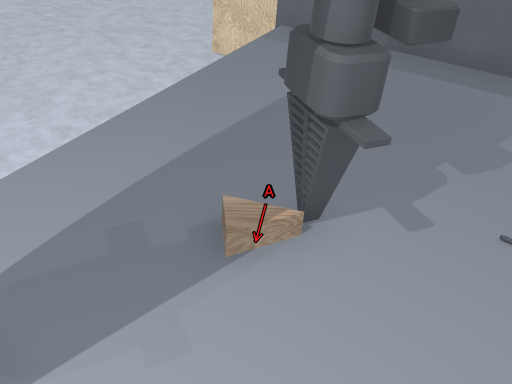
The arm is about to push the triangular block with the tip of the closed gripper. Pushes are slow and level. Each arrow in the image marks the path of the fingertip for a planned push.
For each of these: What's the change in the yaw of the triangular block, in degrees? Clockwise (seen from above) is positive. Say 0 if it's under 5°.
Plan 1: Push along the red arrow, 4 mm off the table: 43
